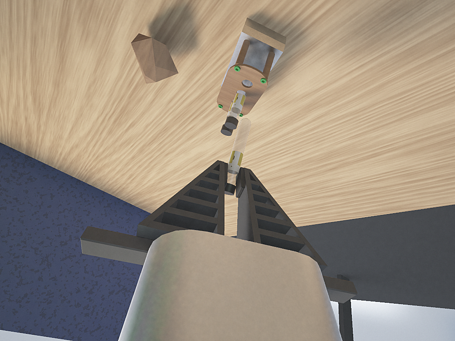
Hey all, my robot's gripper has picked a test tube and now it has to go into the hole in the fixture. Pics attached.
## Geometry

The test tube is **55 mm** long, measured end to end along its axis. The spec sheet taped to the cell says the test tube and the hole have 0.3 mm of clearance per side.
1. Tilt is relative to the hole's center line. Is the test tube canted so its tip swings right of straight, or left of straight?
Left

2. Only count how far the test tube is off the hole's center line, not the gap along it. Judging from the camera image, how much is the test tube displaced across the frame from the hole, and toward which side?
7.7 mm toward the right

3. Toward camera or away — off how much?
2.4 mm toward the camera.
